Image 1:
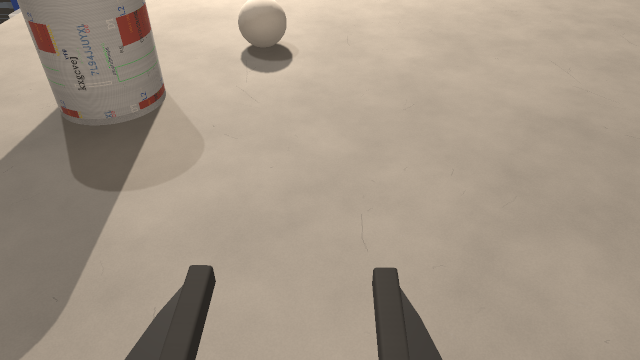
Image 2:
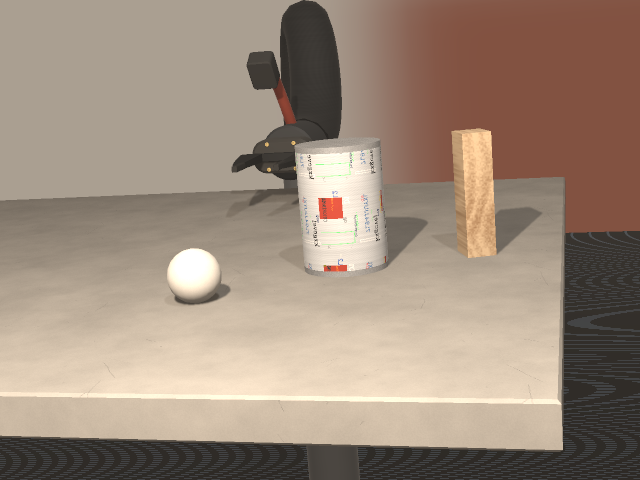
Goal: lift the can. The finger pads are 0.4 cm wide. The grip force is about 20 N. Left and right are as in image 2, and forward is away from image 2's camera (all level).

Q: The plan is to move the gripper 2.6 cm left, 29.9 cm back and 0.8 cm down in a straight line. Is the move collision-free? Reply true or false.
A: true
